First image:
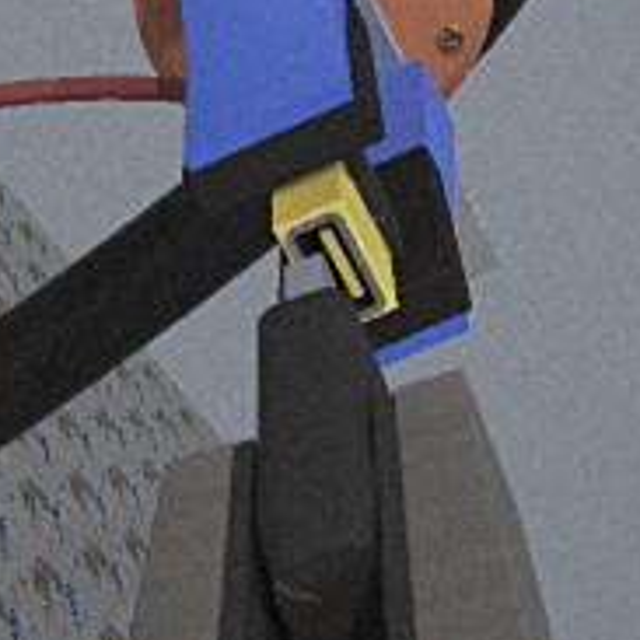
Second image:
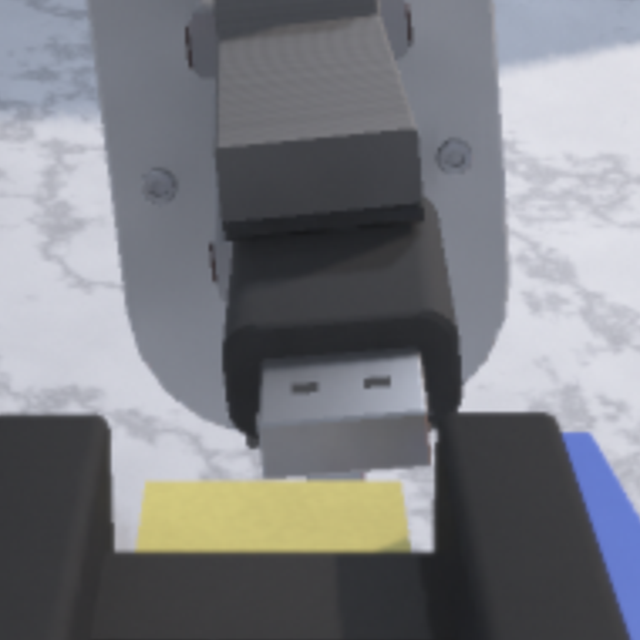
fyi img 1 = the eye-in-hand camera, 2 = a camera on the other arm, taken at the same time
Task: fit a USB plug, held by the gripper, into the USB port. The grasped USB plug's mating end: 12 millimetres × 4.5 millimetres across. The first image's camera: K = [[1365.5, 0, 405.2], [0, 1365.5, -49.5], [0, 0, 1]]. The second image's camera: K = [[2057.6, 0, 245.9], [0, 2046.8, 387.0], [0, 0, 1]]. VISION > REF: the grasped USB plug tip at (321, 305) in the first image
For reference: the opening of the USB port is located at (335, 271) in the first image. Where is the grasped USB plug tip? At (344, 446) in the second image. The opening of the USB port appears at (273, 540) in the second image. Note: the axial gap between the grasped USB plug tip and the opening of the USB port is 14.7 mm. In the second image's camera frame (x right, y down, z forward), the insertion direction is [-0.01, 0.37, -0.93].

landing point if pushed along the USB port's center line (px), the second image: (352, 537)
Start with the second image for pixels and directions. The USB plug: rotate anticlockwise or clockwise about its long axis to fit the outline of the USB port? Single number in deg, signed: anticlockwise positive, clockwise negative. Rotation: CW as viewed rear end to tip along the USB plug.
5
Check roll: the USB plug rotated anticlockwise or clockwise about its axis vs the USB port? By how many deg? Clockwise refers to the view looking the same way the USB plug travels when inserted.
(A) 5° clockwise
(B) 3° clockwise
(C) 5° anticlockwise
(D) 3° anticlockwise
A
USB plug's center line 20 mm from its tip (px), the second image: (341, 338)
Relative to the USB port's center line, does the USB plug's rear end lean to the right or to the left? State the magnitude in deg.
1° right
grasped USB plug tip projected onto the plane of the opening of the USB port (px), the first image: (318, 236)
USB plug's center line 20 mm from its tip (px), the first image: (332, 418)
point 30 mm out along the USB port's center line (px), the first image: (346, 434)
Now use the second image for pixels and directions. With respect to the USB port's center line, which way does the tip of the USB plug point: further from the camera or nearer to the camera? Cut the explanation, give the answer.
further
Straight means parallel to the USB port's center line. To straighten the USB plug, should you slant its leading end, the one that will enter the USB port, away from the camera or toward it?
toward
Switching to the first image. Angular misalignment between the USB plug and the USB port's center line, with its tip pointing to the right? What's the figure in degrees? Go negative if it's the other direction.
-1
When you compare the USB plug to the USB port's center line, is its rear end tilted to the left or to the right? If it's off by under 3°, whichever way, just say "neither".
neither
